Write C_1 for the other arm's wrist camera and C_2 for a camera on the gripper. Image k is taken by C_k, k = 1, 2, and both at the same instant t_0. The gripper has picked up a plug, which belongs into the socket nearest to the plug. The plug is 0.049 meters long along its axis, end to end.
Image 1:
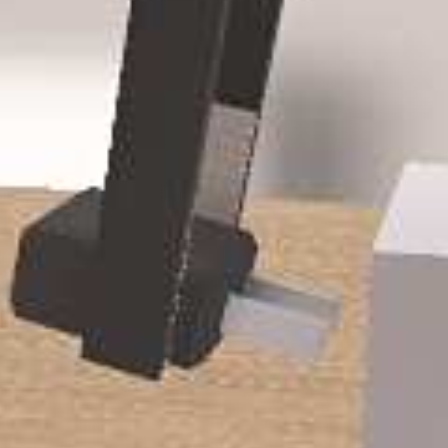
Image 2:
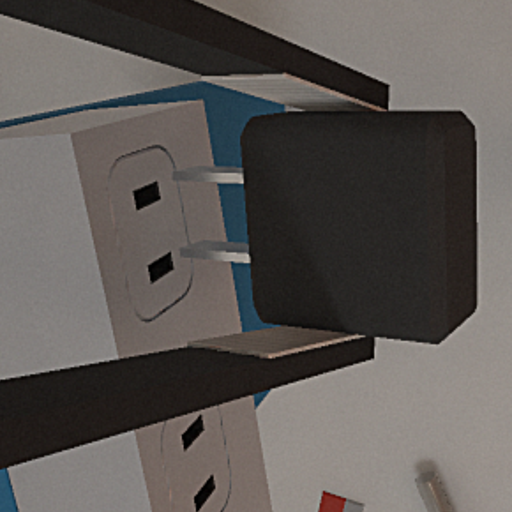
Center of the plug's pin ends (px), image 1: (330,330)
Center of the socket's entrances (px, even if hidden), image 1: (375,331)
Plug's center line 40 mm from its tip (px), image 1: (94,260)
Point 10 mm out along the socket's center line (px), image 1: (313,327)
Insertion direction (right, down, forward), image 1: [0.99, 0.07, -0.15]
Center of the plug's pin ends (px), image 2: (186,211)
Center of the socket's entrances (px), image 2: (154,231)
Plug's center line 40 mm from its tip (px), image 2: (406,223)
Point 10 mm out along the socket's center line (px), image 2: (208,229)
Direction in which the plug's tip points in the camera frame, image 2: [-0.91, -0.07, 0.41]
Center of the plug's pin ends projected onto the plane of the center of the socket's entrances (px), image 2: (148,213)
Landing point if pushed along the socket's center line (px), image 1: (374,333)
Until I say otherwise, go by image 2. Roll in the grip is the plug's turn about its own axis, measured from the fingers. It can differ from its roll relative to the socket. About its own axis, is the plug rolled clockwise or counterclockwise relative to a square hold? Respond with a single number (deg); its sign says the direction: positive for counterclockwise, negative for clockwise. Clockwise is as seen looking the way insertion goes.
13
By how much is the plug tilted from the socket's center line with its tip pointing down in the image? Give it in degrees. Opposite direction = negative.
-5
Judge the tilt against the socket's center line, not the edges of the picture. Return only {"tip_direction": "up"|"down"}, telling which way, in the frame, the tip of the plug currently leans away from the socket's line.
{"tip_direction": "up"}
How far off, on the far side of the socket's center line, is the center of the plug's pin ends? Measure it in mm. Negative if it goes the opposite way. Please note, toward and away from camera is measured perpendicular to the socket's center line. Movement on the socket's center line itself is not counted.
-1
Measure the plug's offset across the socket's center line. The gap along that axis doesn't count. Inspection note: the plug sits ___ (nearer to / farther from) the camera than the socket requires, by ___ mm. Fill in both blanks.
Nearer to, 1 mm
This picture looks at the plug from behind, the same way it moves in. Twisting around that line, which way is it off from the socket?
Clockwise.
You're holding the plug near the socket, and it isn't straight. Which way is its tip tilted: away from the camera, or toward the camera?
away
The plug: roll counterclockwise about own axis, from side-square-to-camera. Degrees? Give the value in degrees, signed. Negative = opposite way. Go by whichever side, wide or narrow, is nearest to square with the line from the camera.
13
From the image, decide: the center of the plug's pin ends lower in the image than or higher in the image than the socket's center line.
Higher
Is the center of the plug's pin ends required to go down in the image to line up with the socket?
Yes
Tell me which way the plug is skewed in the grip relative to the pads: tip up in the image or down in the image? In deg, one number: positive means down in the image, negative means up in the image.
0
